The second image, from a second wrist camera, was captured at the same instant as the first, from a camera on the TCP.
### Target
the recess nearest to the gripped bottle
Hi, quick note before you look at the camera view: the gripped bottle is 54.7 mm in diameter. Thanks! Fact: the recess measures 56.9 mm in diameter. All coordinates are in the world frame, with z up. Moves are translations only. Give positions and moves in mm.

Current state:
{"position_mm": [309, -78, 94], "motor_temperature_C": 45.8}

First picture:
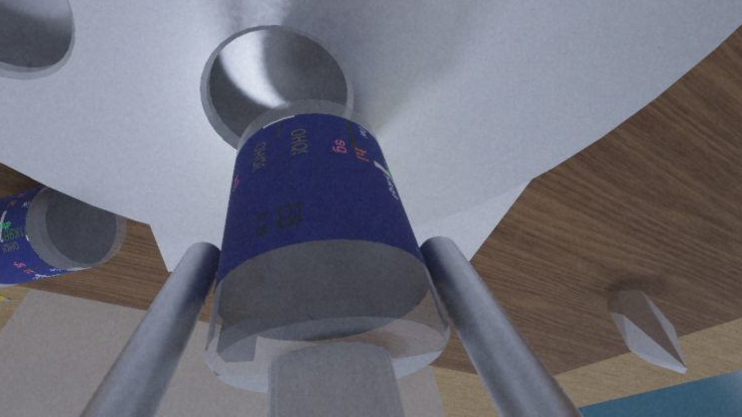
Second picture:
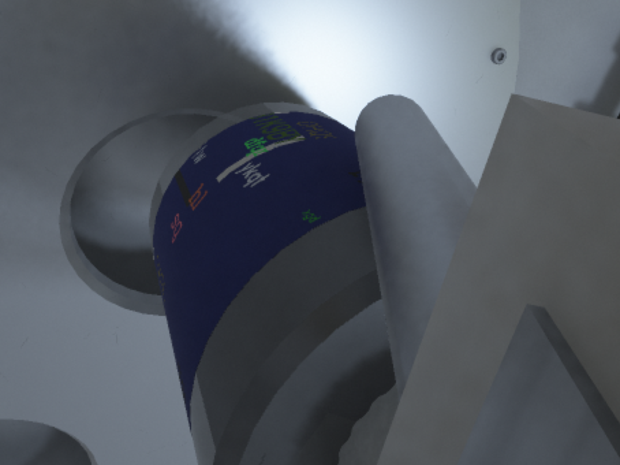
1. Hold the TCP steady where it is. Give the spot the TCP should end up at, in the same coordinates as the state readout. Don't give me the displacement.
[309, -78, 94]
